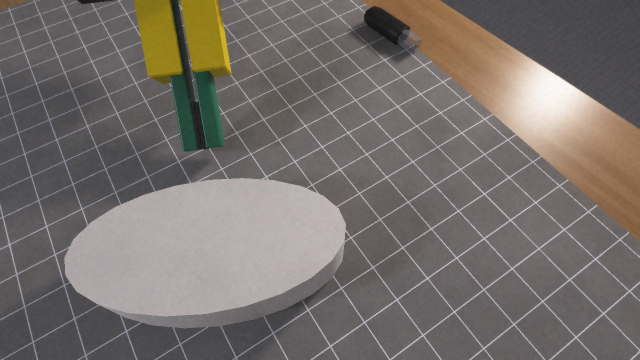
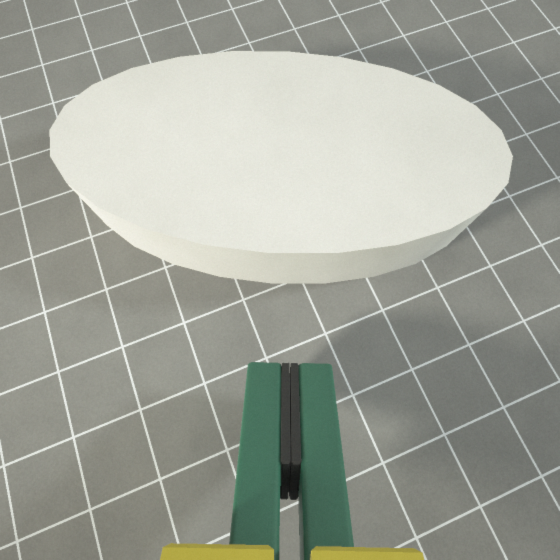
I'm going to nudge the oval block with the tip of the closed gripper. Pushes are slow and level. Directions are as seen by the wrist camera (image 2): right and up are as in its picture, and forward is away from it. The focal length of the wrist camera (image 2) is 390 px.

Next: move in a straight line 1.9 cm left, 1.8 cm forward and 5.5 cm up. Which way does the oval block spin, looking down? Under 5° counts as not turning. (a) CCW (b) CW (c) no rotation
b

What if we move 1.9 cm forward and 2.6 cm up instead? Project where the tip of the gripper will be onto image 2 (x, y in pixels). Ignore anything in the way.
(287, 291)
